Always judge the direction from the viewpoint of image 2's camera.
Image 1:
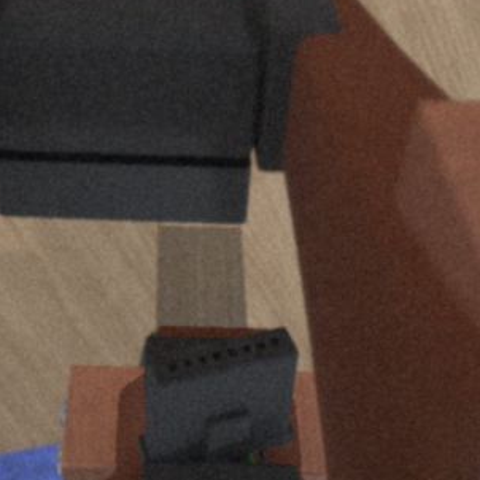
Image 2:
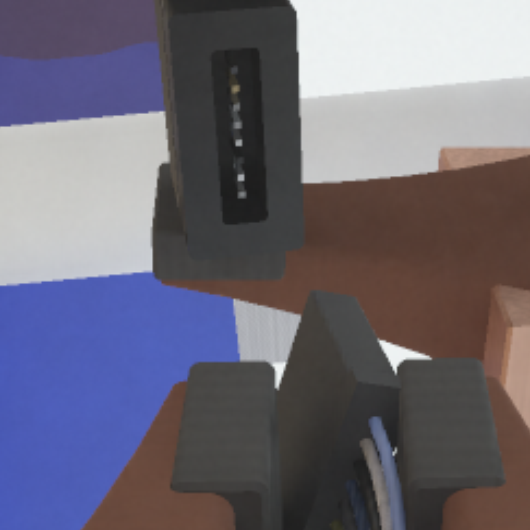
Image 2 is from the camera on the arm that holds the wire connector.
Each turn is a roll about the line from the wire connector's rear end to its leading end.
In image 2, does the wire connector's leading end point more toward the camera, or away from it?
away
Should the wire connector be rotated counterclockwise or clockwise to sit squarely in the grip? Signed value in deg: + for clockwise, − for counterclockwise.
-18
